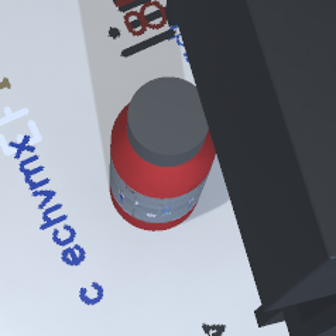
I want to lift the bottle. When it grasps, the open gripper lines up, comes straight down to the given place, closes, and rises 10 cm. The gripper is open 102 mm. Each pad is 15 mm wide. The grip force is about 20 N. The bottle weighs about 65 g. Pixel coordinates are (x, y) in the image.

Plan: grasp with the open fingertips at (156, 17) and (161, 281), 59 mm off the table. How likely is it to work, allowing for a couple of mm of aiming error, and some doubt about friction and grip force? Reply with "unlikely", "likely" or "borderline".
likely
